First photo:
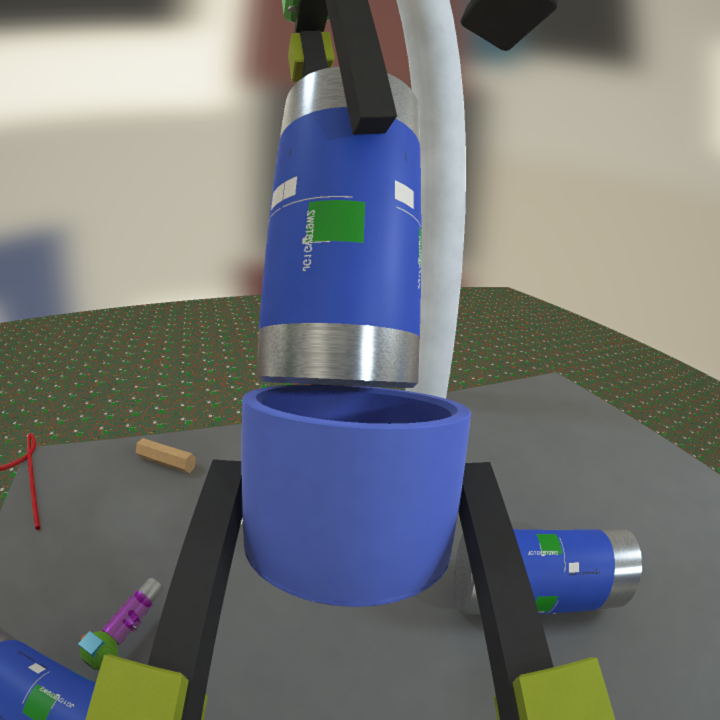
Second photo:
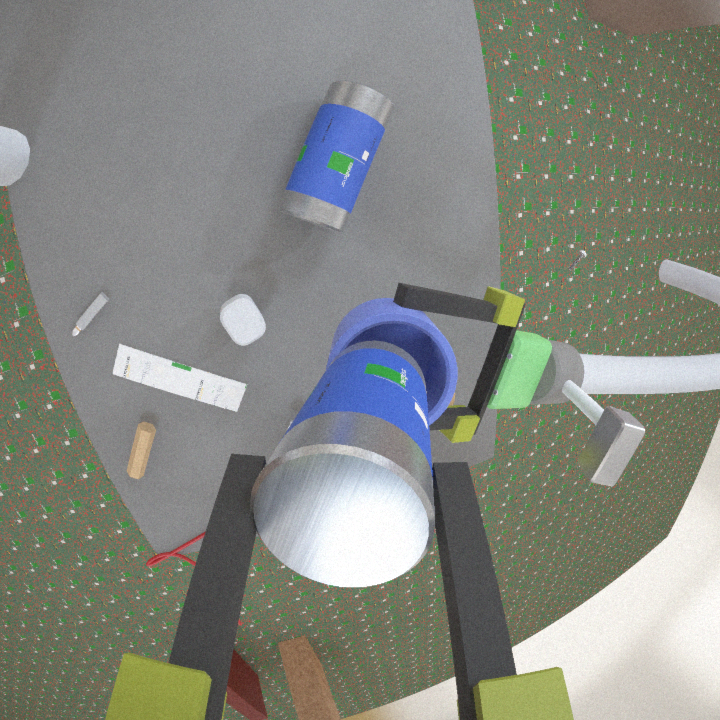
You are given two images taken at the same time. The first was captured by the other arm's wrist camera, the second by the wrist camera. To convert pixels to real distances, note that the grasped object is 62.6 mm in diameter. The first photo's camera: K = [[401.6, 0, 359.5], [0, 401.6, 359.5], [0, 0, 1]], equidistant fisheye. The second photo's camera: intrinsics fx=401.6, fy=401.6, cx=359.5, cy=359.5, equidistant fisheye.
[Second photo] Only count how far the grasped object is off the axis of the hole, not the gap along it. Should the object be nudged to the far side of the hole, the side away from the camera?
No

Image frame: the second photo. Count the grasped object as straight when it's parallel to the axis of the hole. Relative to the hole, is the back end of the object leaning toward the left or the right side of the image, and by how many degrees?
Toward the left side, 7 degrees

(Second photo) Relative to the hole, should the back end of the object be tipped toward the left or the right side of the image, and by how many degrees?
Toward the right side, 7 degrees

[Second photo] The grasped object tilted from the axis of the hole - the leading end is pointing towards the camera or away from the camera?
away

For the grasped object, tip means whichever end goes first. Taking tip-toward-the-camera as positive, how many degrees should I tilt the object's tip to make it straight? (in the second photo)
2 degrees
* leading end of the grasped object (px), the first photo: (337, 385)
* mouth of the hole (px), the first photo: (357, 400)
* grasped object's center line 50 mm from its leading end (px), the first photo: (343, 260)
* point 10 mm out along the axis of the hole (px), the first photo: (358, 373)
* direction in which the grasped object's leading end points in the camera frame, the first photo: [-0.04, 1.00, -0.06]
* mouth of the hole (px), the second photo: (392, 379)
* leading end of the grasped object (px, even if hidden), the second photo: (374, 389)
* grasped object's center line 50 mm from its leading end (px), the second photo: (365, 425)
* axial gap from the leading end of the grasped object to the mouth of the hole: 4 mm
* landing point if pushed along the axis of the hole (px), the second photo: (374, 387)
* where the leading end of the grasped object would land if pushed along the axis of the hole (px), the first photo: (336, 395)

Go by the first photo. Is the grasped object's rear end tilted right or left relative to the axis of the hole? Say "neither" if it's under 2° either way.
neither
